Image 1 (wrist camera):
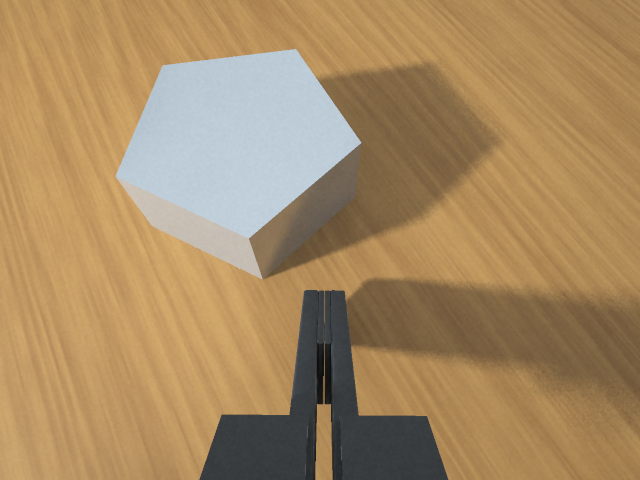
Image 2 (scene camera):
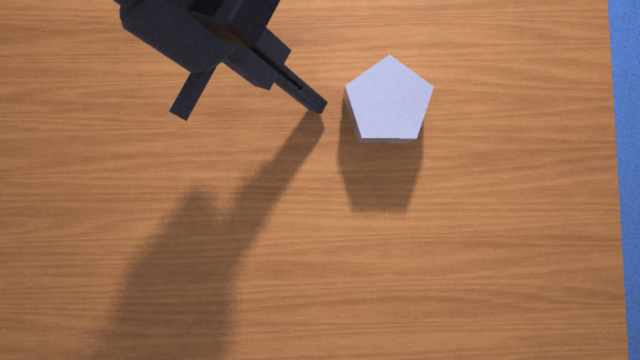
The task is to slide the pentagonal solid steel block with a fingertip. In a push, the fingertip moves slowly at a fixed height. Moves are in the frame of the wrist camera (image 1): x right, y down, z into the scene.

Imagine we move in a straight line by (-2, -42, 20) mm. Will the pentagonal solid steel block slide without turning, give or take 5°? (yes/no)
no

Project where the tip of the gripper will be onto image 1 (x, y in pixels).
(316, 185)

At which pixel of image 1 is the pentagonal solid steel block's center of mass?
(245, 158)

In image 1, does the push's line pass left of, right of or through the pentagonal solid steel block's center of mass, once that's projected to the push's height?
Right of it
